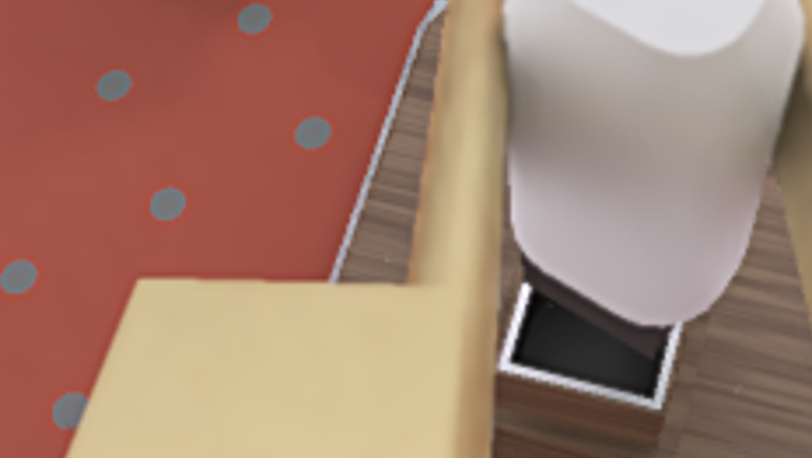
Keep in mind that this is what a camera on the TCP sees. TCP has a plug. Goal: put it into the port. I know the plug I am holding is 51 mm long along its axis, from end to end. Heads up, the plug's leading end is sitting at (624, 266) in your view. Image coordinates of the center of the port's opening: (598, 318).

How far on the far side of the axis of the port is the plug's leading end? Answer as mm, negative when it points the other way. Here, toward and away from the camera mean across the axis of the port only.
+0.4
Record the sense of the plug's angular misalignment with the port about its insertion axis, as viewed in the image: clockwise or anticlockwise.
clockwise
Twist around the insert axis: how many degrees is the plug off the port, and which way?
17.7°, clockwise
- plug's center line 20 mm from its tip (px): (635, 170)
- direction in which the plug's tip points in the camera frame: [-0.04, 0.44, 0.90]
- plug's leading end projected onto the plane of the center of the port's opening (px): (618, 316)
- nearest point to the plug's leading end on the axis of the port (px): (602, 268)
